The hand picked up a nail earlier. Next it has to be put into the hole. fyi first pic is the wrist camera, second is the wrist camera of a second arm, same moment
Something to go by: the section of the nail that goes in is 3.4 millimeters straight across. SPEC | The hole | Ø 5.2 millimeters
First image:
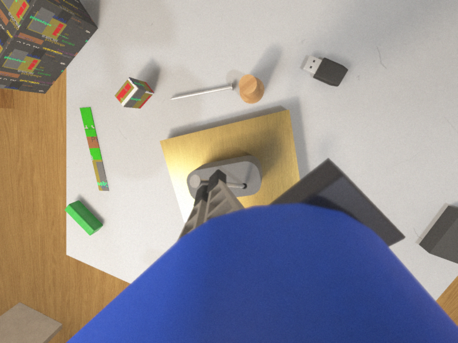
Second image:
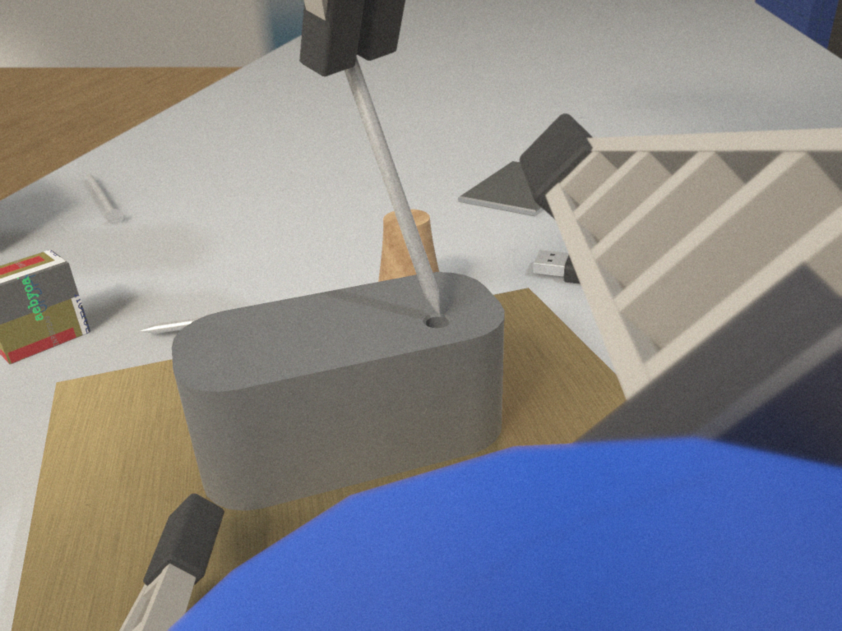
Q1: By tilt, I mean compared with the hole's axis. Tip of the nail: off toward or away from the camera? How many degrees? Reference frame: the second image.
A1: Toward, 19°

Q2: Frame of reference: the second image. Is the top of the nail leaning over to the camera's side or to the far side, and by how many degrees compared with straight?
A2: To the far side, 19 degrees.

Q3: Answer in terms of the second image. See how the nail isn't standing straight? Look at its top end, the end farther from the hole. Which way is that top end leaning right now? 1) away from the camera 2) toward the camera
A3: 1

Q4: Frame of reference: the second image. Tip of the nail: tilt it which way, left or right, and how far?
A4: 17° to the left

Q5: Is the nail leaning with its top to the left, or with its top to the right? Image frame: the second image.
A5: Top to the left

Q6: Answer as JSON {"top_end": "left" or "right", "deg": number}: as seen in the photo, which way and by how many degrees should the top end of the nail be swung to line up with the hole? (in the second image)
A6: {"top_end": "right", "deg": 17}
